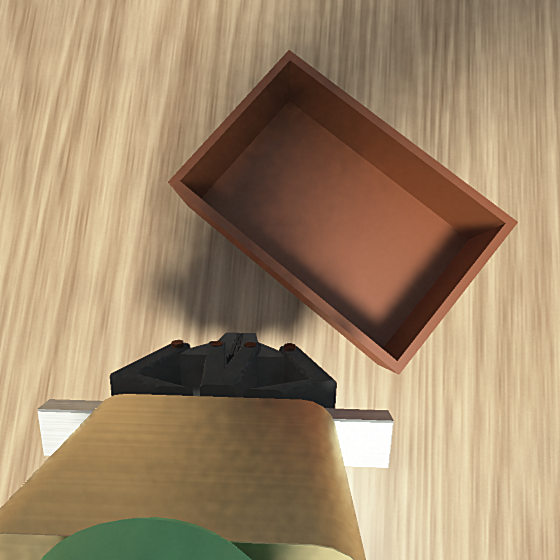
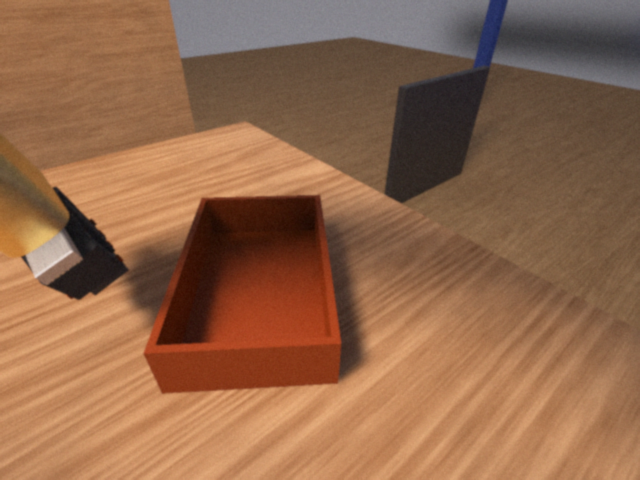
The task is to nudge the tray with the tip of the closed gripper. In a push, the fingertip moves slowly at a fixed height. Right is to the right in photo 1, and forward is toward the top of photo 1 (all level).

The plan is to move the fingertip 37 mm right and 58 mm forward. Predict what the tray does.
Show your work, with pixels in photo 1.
The push goes from [240, 355] to [321, 228].
In photo 1, it goes mostly up.
The center of mass is at [333, 216]. Projected to the push's height, it's at [338, 205].
The push's line passes through the center of mass.
Pushing up, through the center of mass, slides it with almost no turn.
Answer: It slides along with almost no turn.
